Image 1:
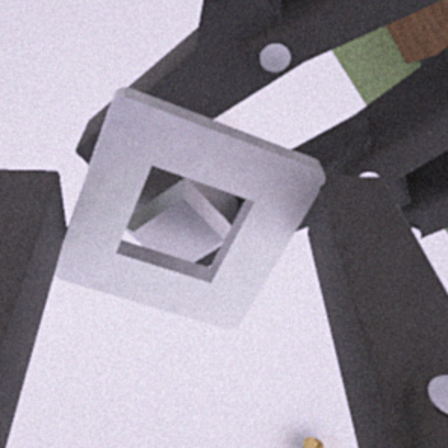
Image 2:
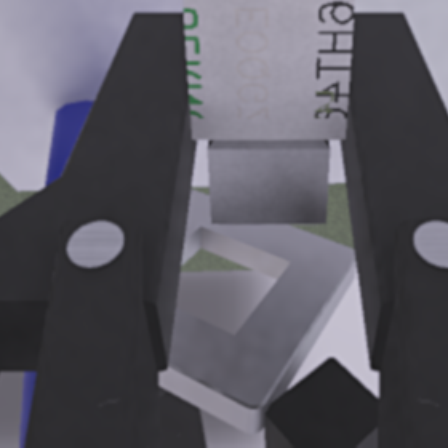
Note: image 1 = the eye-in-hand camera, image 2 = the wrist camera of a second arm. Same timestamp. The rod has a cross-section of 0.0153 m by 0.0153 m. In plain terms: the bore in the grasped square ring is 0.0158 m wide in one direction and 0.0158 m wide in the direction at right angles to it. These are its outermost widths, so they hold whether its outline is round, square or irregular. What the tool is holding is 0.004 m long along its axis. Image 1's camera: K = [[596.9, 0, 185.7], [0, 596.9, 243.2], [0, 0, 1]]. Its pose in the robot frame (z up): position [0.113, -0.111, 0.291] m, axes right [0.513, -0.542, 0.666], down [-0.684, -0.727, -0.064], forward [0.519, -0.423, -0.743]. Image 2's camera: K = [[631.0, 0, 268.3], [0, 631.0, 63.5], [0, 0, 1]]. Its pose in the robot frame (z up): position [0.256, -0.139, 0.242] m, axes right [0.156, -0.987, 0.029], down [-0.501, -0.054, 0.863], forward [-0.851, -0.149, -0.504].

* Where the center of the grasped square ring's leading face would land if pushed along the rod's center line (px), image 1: (183, 186)

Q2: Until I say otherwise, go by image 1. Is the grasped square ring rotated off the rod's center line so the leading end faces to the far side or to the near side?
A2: Far side

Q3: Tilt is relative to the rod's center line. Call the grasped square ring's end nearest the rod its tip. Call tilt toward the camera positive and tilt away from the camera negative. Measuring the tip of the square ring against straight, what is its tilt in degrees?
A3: -5.3°
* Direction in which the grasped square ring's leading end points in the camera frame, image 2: [0.05, -0.92, -0.39]
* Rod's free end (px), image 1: (179, 236)
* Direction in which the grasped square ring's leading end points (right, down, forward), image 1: [-0.02, -0.55, 0.83]

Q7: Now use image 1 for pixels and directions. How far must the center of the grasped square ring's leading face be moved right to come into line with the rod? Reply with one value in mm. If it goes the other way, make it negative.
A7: -0.5

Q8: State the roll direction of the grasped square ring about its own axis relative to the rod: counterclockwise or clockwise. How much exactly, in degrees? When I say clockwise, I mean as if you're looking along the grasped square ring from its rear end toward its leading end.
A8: Counterclockwise, 28.5°

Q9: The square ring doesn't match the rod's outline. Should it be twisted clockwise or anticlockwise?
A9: clockwise

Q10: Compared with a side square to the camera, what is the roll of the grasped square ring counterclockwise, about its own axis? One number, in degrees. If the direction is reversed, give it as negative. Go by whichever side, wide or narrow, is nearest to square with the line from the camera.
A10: -23.6
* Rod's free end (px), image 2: (268, 198)

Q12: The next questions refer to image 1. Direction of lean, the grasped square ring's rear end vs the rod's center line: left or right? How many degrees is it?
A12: Right, 1.8°

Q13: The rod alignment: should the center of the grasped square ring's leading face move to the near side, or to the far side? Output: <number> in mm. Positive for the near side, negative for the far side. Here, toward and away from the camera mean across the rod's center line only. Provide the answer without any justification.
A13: -10.4

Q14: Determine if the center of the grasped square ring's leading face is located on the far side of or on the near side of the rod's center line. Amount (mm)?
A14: Near side, 10.4 mm
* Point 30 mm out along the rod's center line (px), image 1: (174, 372)

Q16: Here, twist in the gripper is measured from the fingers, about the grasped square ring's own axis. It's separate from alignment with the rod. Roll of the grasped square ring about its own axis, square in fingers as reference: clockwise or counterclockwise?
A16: Clockwise
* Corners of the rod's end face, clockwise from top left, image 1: (133, 232), (183, 198), (224, 239), (175, 270)
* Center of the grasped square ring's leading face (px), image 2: (215, 274)
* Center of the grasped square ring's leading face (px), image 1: (183, 213)
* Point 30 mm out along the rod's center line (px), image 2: (268, 339)
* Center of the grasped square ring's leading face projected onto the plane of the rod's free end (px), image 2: (213, 233)
